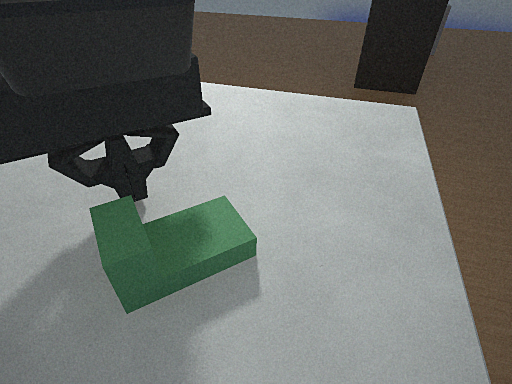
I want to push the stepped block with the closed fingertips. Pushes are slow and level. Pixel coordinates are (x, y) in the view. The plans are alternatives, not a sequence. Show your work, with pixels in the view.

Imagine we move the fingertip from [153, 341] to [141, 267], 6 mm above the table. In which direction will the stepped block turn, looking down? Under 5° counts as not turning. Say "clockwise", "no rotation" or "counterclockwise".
Center of mass: [167, 245]
Looking along the push, its line passes 16 mm left of the center of mass.
Pushing on the left turns it clockwise.
Answer: clockwise

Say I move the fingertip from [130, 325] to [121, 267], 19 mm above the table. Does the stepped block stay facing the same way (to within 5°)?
Center of mass: [167, 245]
Looking along the push, its line passes 24 mm left of the center of mass.
Pushing on the left turns it clockwise.
Answer: No

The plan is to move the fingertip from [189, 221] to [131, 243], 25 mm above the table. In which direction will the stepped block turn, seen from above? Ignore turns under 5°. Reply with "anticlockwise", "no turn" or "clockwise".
Center of mass: [167, 245]
The line of the push goes through the center of mass.
That leaves almost no lever to turn it.
Answer: no turn

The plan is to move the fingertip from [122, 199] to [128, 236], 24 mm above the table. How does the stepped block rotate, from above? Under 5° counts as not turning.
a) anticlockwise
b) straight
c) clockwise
Center of mass: [167, 245]
Looking along the push, its line passes 17 mm right of the center of mass.
Pushing on the right turns it counterclockwise.
Answer: a

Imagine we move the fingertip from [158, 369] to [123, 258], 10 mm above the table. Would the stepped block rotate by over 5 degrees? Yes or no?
Center of mass: [167, 245]
Looking along the push, its line passes 23 mm left of the center of mass.
Pushing on the left turns it clockwise.
Answer: Yes
